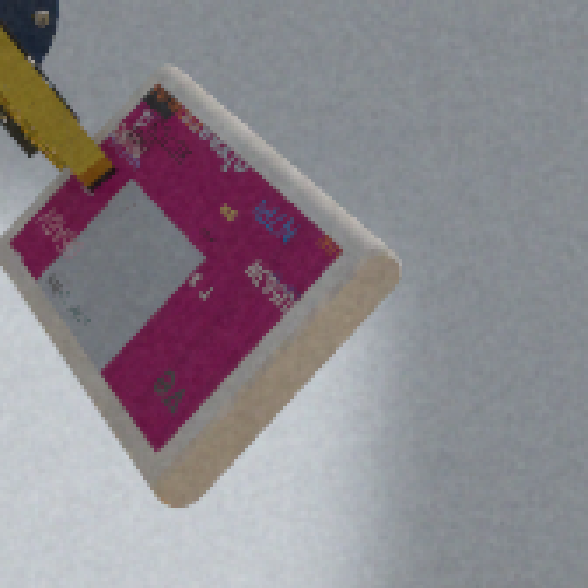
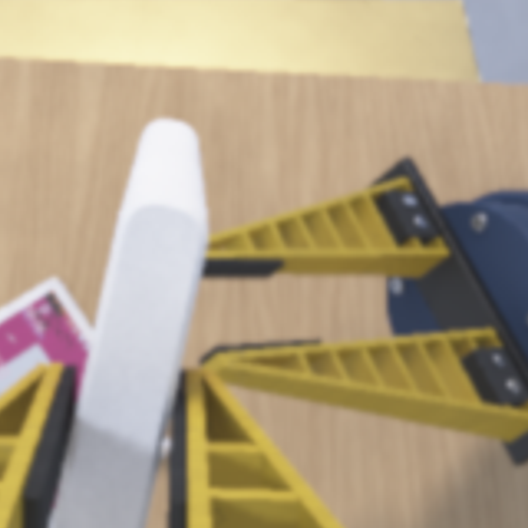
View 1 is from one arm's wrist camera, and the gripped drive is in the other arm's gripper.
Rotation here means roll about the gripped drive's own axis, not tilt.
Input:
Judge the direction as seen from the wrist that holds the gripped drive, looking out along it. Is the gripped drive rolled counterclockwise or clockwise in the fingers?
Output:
clockwise
